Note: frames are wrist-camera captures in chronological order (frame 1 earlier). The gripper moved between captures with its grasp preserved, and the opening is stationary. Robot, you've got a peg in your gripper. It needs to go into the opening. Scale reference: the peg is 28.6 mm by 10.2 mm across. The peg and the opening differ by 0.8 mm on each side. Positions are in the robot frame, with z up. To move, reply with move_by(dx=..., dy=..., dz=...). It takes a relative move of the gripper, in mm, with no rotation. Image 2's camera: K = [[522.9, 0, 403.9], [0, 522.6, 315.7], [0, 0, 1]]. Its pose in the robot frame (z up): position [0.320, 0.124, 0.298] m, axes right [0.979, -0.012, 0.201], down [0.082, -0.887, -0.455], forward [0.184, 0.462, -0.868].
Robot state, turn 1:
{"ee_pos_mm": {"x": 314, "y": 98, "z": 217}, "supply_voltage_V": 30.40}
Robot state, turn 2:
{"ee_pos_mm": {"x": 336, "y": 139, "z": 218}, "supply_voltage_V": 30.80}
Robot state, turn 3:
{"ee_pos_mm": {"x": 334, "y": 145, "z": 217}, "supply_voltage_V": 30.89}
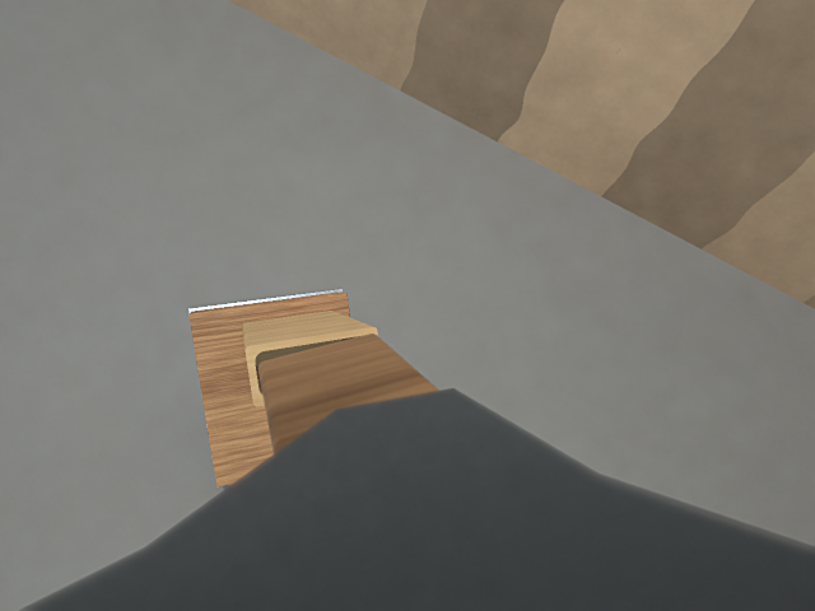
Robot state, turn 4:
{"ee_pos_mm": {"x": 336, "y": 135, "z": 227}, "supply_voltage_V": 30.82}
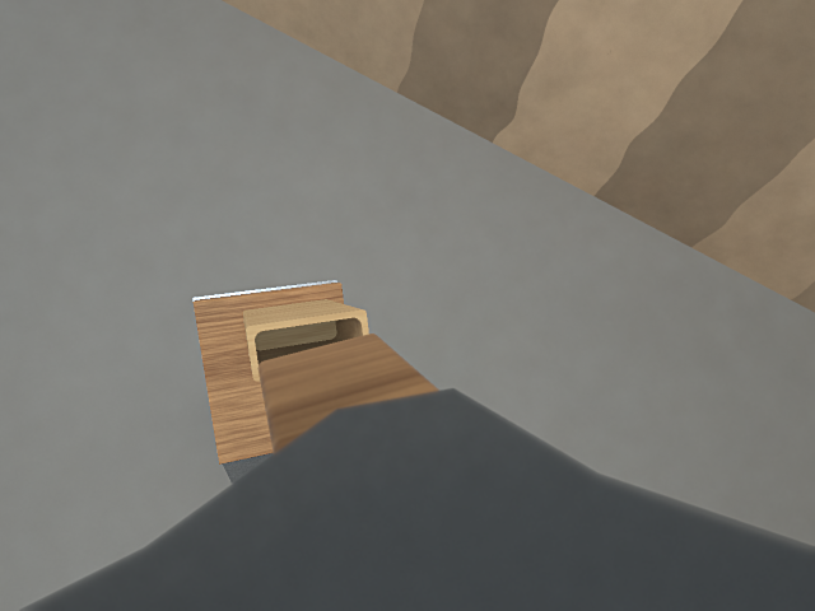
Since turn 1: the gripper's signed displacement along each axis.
{"x": 22, "y": 37, "z": 10}

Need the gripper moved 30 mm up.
move_by(dx=0, dy=0, dz=30)

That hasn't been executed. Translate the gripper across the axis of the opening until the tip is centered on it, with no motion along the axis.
move_by(dx=1, dy=2, dz=1)

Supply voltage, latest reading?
30.82 V
